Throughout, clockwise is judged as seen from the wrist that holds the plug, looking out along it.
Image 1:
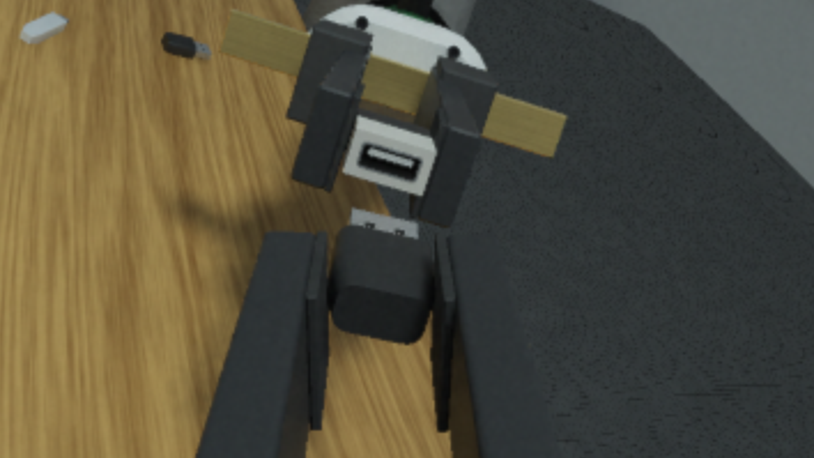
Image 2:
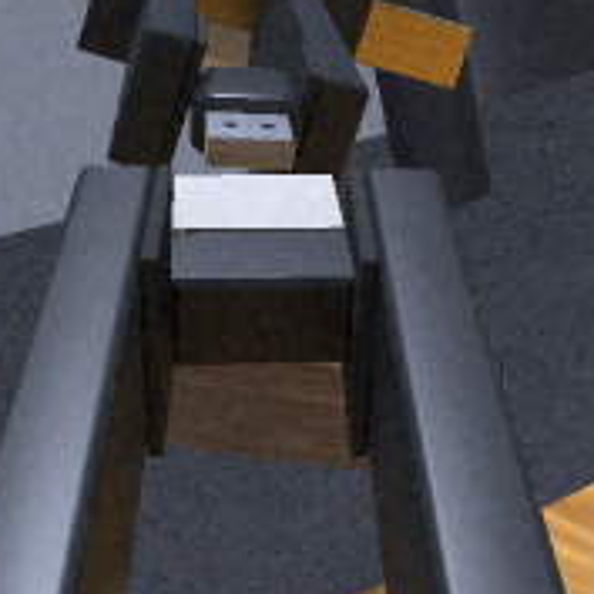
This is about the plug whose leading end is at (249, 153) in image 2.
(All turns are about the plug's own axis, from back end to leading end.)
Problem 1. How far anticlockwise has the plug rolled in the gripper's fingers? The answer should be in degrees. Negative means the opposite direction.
-13.5
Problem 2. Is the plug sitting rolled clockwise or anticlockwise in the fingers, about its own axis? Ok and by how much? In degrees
13.5° clockwise
